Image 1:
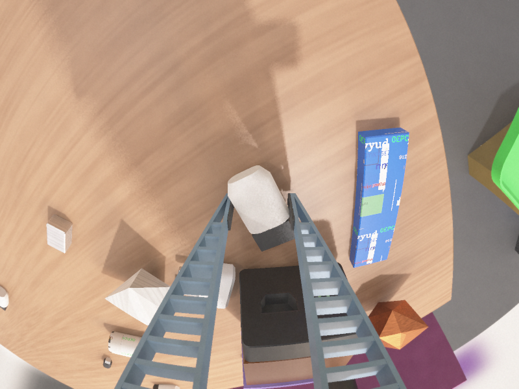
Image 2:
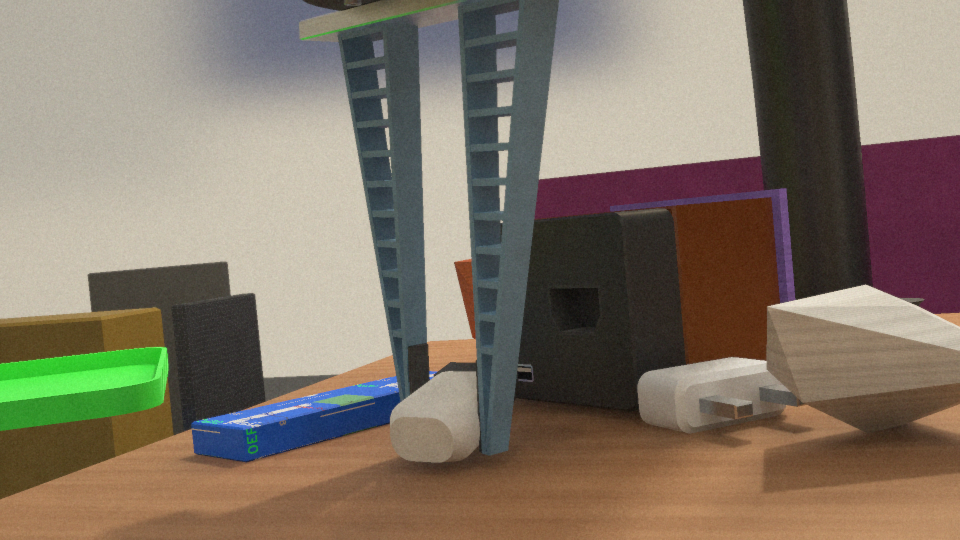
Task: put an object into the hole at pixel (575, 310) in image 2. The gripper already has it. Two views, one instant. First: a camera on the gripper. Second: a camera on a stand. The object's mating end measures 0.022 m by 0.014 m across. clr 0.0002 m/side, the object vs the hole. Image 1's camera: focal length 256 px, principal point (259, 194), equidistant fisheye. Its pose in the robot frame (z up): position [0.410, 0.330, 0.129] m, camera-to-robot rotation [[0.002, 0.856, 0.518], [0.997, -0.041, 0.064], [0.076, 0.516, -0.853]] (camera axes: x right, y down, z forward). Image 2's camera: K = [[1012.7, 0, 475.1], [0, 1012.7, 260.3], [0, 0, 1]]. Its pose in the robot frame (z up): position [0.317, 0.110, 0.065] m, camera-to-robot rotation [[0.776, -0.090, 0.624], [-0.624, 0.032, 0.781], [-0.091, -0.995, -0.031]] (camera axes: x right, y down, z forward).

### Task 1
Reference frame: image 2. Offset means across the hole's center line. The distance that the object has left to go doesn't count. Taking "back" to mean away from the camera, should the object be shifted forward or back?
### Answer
forward
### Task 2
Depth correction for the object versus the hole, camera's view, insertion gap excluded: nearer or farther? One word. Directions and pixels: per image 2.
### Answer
nearer
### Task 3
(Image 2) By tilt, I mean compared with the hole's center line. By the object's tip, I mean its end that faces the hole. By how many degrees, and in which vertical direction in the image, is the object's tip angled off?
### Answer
13° up
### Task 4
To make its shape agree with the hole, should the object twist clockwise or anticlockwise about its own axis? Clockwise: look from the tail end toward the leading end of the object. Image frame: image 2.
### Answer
anticlockwise
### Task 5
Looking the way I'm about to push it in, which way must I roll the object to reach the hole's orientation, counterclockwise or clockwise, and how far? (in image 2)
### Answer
Counterclockwise, 5°.
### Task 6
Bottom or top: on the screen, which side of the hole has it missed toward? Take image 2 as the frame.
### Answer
bottom
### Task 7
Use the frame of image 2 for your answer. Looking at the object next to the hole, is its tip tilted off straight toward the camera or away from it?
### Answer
Its tip is tilted off away from the camera.
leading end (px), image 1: (279, 238)
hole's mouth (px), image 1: (278, 302)
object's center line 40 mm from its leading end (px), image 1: (247, 180)
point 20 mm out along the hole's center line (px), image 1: (280, 283)
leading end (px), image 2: (485, 384)
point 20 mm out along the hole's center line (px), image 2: (529, 317)
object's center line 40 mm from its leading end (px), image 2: (427, 434)
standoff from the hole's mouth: 40 mm
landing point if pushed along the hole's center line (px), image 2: (578, 364)
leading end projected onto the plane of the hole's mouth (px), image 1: (276, 281)
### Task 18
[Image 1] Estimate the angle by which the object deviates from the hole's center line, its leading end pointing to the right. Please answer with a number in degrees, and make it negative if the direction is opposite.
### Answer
27
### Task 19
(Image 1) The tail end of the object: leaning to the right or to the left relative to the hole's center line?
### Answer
left
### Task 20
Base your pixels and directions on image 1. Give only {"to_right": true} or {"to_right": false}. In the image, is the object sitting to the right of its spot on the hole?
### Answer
{"to_right": false}
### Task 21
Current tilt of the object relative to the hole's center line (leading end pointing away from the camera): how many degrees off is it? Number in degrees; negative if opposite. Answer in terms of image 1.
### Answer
-5
